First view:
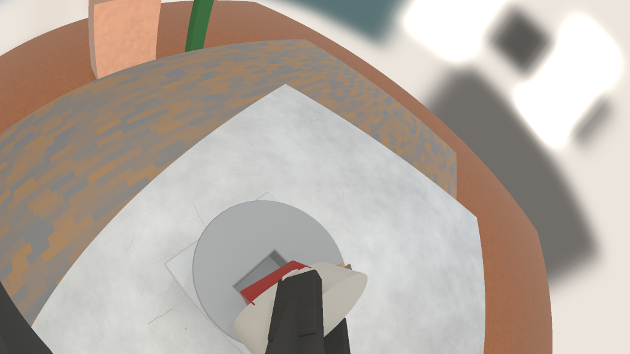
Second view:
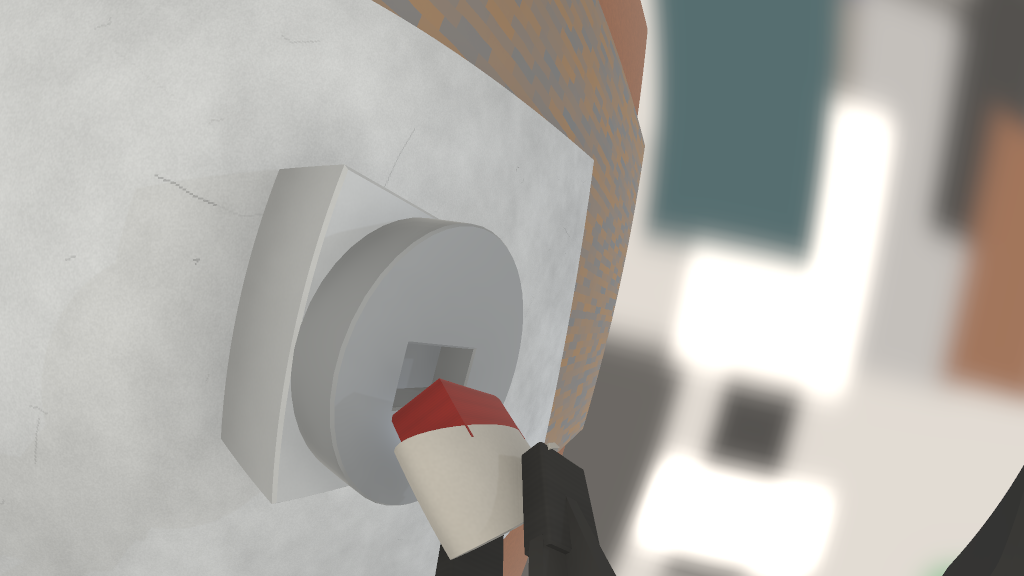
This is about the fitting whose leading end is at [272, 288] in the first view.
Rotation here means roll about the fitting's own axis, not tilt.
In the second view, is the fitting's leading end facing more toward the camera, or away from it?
Away
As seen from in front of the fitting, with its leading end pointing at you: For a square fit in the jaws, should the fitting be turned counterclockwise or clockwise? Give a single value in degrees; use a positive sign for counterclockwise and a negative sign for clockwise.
-11.0
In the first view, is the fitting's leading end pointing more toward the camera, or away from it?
Away
